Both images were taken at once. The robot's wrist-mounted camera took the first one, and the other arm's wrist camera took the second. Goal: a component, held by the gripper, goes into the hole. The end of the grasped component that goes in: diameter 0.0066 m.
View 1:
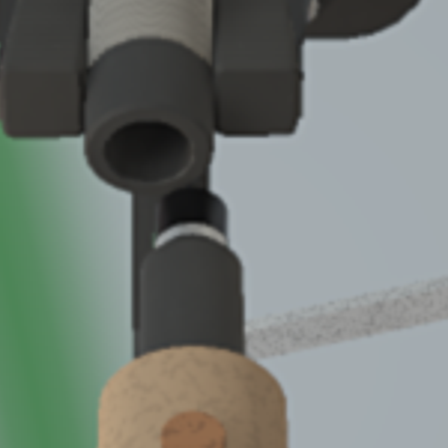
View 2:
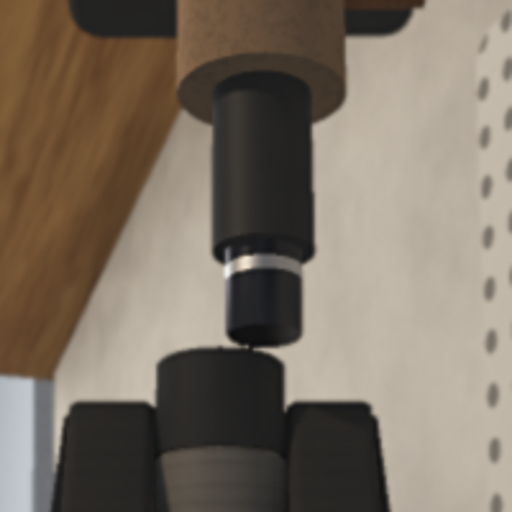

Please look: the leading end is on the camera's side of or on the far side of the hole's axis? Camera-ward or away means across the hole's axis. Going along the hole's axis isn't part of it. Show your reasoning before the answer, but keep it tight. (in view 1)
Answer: View 1: leading end at (191, 212), hole at (148, 153)
View 2: leading end at (264, 336), hole at (220, 363)
Let g be the gap along the axis, d the offset away from view 1's camera, and s the offset to the right in view 1
s ≈ 3.8 mm
In view 1 it looks 5.2 mm out along the axis: 0.71 g + 0.71 d - 0.01 s = 5.2
In view 2 it looks 2.2 mm out along the axis: 0.96 g + 0.27 d = 2.2
Solving: g = 0.3 mm, d = 7.1 mm
So: Far side
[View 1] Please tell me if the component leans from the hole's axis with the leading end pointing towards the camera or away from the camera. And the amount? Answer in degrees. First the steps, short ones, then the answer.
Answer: Leading end at (191, 212)
20 mm back along its center line: (192, 382)
If it were straight, that would be at (192, 390)
The difference has a component of 6.9 px towards the camera
At about 7.44 px/mm, that's 6.9 / 7.44 = 0.9 mm
Its back end leans asin(0.9 / 20) = 3° that way, so its leading end points away from the camera
So: Away, 3°
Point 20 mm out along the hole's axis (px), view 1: (146, 332)
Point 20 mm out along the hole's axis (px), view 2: (220, 153)
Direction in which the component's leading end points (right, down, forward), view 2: [0.00, 0.92, -0.39]
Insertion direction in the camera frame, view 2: [0.00, 0.94, -0.35]
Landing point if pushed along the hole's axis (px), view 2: (264, 339)
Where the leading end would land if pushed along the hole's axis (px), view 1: (191, 209)
